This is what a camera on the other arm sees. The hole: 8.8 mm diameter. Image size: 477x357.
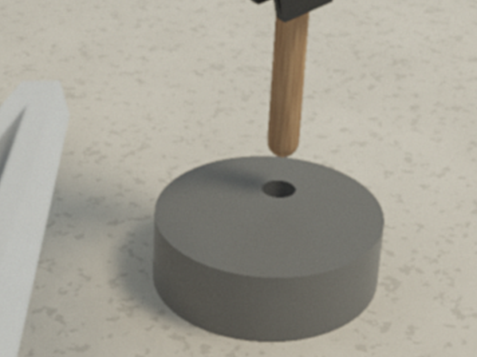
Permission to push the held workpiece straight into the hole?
Yes. It's lined up and straight, so push it straight in.
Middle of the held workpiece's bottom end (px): [282, 155]
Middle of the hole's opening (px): [278, 188]
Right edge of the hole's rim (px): [295, 190]

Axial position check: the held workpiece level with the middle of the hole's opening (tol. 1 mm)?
No
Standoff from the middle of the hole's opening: 10.0 mm
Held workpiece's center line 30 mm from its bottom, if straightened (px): [290, 46]
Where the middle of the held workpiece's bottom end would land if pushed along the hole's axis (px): [279, 189]
